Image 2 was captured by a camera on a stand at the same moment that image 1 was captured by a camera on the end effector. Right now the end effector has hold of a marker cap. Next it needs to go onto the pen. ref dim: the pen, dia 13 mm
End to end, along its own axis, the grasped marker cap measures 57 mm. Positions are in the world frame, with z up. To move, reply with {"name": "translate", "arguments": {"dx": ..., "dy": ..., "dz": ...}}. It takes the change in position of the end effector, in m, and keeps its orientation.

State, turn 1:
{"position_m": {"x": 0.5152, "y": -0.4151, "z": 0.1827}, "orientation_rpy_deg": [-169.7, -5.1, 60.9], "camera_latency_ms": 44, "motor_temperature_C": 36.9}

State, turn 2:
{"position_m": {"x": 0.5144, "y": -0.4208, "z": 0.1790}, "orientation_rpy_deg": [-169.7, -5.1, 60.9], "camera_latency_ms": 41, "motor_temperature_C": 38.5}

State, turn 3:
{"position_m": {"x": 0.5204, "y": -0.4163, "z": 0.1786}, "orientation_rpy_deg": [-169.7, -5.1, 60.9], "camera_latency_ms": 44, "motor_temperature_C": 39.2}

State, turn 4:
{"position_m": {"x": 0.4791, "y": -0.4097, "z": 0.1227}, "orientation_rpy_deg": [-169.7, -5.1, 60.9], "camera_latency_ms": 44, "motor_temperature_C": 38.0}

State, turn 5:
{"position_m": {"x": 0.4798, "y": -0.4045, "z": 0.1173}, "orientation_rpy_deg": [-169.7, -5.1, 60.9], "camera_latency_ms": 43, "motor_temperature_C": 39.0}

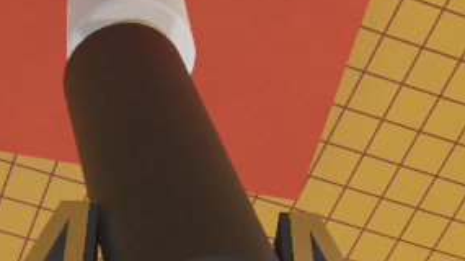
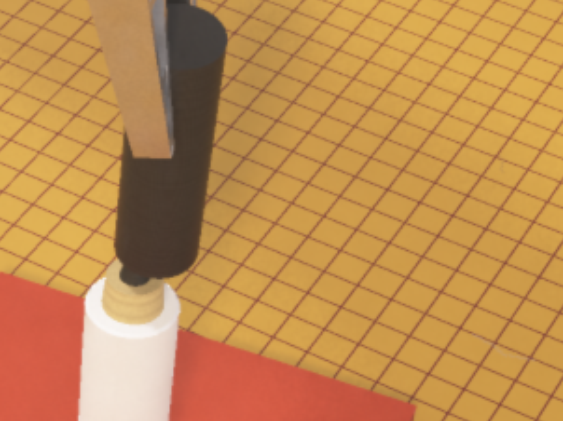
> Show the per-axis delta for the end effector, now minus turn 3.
{"x": -0.0406, "y": 0.0118, "z": -0.0613}

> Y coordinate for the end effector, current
-0.4045 m
